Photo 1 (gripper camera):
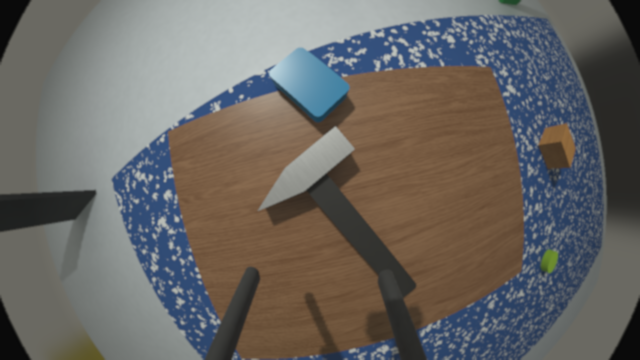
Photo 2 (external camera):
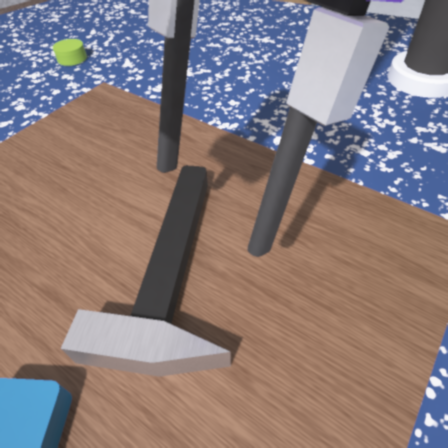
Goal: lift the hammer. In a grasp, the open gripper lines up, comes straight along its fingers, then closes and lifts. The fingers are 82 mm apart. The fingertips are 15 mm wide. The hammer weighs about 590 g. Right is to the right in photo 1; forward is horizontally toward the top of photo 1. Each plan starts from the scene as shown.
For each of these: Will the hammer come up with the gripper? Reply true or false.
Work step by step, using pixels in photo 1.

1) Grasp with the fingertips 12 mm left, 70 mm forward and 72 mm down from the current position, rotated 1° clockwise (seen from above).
Open fingertips: [266, 174] and [348, 178]
Their height above the table: 19 mm
Way in: clear.
The fingers overlap it by 12 mm from their tips.
They meet a corner or a slope.
That's too steep for friction to hold.
Answer: false

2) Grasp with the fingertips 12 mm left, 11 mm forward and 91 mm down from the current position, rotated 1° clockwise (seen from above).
Open fingertips: [271, 228] and [346, 232]
Their height above the table: 0 mm
Way in: a finger hits the hammer at [354, 247].
Answer: false
